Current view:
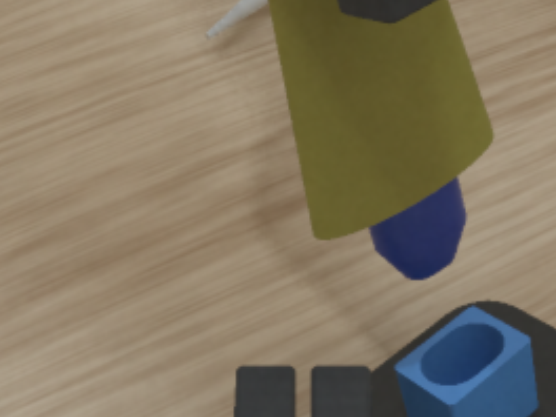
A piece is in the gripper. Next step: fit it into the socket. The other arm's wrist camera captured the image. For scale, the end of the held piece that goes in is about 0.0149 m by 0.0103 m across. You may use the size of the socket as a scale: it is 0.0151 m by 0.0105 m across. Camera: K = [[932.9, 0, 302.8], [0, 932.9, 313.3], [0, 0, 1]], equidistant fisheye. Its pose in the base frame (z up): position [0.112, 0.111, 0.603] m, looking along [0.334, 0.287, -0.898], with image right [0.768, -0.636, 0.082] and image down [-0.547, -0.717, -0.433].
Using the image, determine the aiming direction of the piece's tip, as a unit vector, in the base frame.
[0.00, -0.54, -0.84]
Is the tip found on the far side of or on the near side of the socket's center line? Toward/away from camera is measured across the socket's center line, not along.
far side
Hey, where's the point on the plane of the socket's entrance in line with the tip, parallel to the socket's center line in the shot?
(446, 347)
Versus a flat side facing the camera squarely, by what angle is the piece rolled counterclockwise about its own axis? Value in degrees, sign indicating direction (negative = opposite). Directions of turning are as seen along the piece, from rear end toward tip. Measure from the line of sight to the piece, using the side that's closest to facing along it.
32
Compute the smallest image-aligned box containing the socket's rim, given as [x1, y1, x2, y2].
[419, 323, 504, 385]
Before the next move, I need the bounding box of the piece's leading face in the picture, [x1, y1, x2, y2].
[401, 245, 455, 280]
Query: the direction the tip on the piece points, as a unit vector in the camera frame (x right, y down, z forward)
[0.28, 0.75, 0.60]
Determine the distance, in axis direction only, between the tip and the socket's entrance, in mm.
17.6 mm
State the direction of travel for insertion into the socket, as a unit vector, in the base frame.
[0.00, -0.51, -0.86]
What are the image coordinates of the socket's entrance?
(462, 353)
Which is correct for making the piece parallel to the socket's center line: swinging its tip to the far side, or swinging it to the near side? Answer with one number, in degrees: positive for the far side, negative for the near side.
1
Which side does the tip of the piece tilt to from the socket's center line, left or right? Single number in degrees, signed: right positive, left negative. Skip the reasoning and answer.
1
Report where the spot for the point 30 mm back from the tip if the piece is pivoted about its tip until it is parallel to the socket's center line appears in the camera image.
(387, 86)
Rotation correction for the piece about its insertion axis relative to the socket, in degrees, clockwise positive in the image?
-3
